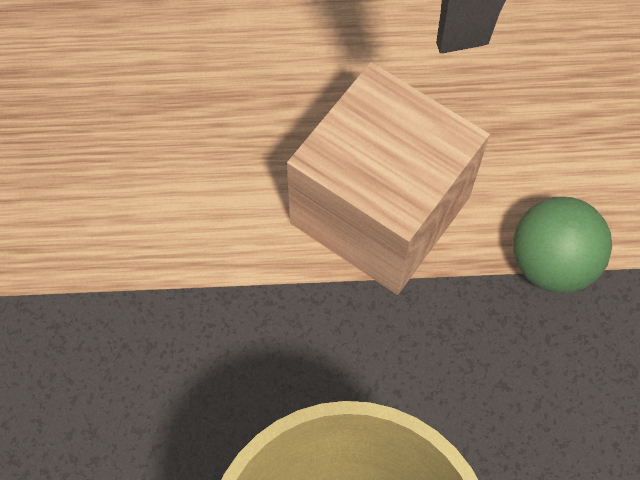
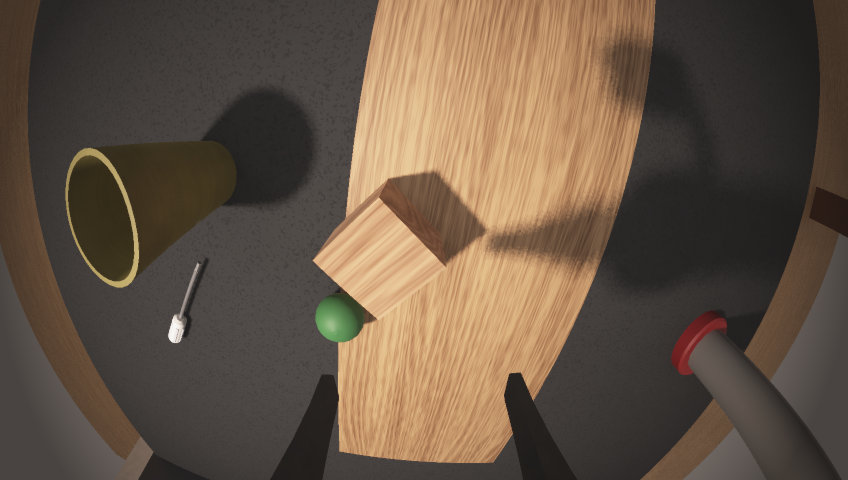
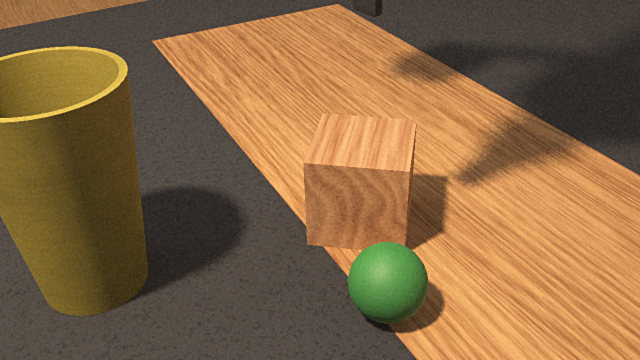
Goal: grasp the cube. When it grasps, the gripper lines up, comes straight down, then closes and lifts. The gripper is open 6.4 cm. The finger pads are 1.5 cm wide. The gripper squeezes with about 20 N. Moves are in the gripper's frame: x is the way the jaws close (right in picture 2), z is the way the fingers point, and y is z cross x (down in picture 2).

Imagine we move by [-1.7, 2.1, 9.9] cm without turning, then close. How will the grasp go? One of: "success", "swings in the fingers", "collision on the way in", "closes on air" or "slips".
slips

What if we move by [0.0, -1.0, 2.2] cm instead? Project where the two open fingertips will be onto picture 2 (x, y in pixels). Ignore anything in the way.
[343, 330] and [498, 329]

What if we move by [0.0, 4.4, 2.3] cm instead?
[359, 408] and [483, 407]

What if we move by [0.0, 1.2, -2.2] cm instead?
[331, 449] and [512, 447]

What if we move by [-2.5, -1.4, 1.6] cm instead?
[280, 327] and [438, 332]
